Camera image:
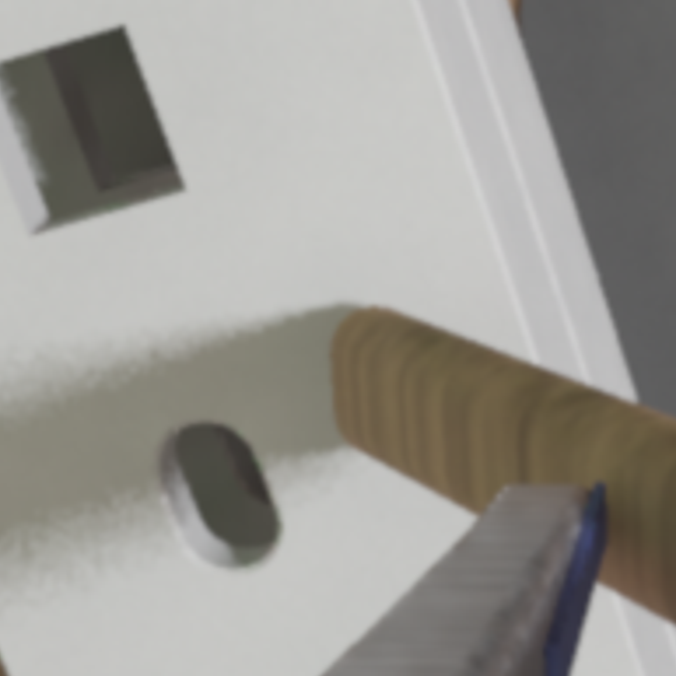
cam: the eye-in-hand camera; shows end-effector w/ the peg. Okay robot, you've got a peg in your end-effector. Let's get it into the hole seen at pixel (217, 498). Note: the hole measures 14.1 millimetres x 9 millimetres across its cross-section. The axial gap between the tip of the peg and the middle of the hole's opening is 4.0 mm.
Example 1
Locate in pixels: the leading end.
(376, 380)

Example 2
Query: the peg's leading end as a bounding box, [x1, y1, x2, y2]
[330, 305, 421, 454]

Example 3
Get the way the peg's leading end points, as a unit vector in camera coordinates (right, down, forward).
[-0.49, -0.21, 0.84]

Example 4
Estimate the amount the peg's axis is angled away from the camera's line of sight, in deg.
21 degrees

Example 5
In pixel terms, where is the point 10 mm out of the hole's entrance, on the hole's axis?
(187, 534)

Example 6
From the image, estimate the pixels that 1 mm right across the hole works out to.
11.1

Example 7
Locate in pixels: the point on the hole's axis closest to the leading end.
(206, 512)

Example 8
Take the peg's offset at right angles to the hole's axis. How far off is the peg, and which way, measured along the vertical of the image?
12.2 mm toward the top

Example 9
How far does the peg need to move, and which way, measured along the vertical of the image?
12.2 mm toward the bottom

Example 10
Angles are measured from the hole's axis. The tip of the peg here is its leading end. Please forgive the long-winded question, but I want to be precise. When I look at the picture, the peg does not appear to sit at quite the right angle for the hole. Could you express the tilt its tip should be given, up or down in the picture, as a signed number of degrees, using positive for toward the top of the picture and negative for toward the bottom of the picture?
+5°

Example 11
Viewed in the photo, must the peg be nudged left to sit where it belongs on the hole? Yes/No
Yes

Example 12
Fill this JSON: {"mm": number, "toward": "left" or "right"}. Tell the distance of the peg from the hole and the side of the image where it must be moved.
{"mm": 15.8, "toward": "left"}

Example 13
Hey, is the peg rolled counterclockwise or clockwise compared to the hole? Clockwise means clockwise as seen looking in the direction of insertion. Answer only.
Clockwise

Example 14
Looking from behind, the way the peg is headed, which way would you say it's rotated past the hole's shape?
Clockwise.

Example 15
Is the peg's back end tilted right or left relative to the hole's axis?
Right

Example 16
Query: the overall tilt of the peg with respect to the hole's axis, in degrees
31 degrees
